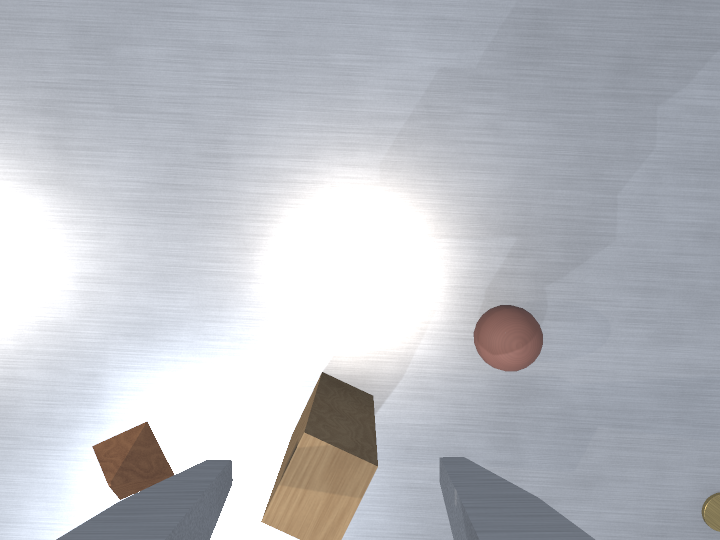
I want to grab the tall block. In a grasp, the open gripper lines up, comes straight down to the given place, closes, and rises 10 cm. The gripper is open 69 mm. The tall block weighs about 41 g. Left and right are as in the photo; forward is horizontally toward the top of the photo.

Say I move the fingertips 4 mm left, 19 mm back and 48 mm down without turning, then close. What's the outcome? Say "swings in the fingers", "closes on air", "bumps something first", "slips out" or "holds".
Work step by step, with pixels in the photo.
Open fingertips: (255, 456) and (410, 454)
Their height above the table: 24 mm
Way in: clear.
The fingers overlap it by 44 mm from their tips.
Width at the pads: 35 mm
Once gripped, the pads press on it about 10° from head-on.
Weight: about 41 g
Center of mass: (327, 447), 10 mm horizontally from the middle of where it's gripped
The pads can hold that.
Answer: holds
